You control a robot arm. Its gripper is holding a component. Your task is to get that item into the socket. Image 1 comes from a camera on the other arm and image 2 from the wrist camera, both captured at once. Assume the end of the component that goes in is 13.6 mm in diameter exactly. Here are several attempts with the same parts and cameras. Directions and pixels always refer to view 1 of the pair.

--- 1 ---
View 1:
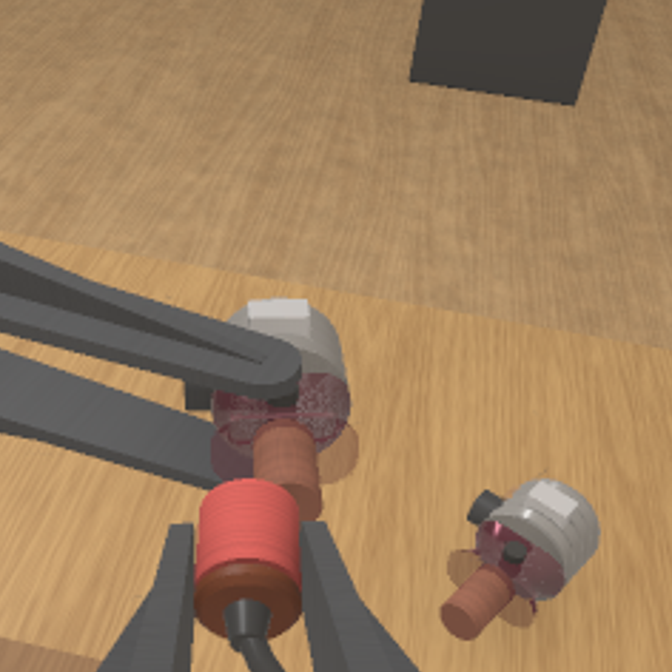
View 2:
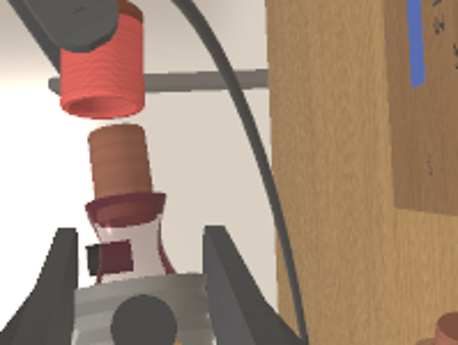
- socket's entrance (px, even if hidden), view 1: (249, 512)
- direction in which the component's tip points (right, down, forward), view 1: [0.02, 0.54, -0.84]

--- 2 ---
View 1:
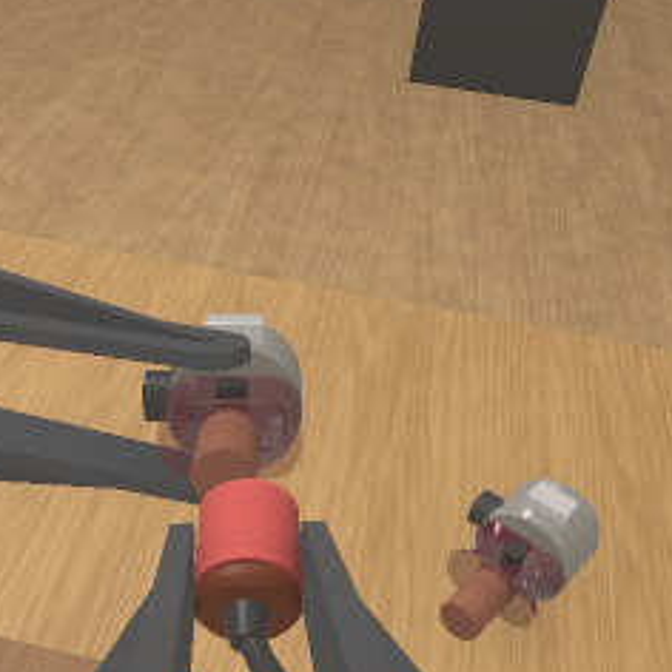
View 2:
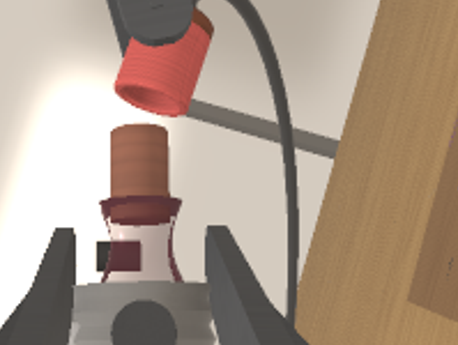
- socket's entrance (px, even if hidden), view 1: (249, 512)
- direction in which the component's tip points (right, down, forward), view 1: [-0.04, 0.35, -0.94]

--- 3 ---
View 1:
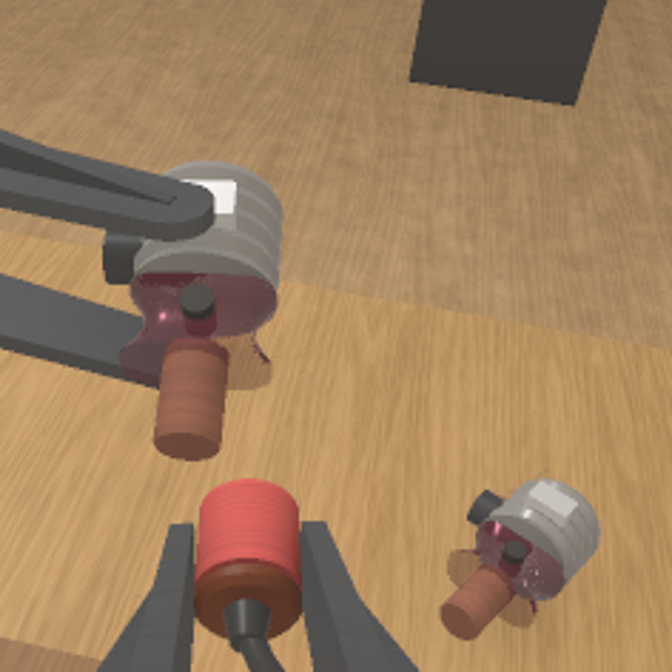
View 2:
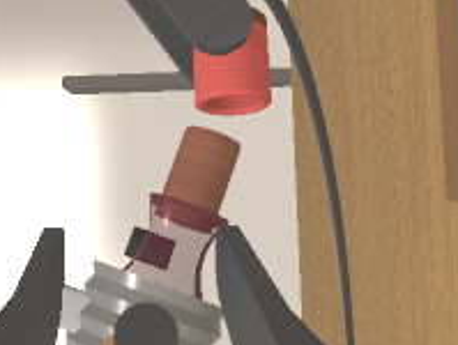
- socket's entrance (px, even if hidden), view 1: (249, 512)
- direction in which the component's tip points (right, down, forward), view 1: [-0.07, 0.87, -0.48]

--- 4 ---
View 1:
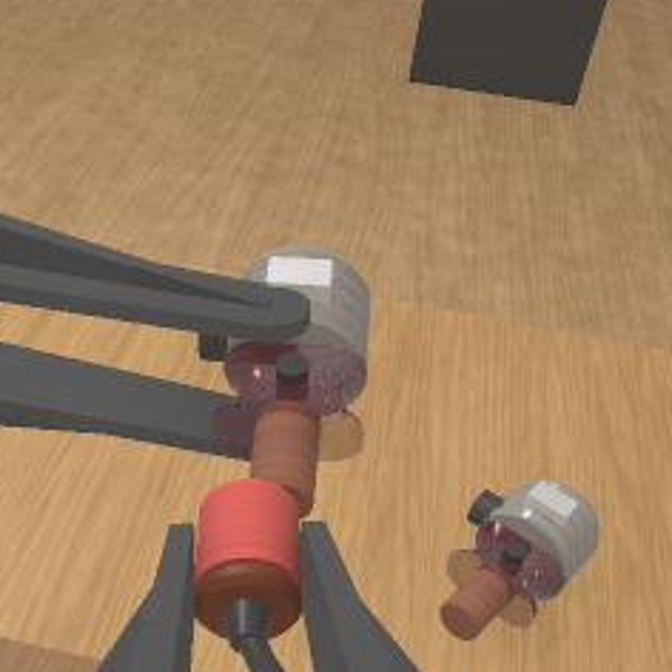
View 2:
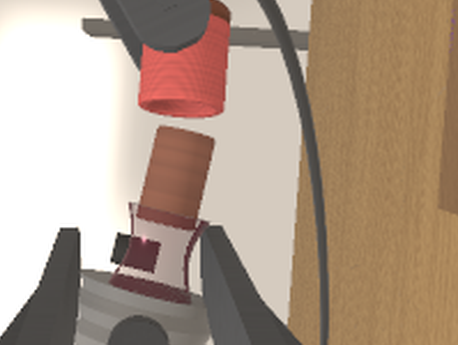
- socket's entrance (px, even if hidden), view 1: (249, 512)
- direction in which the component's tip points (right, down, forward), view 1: [-0.11, 0.74, -0.66]
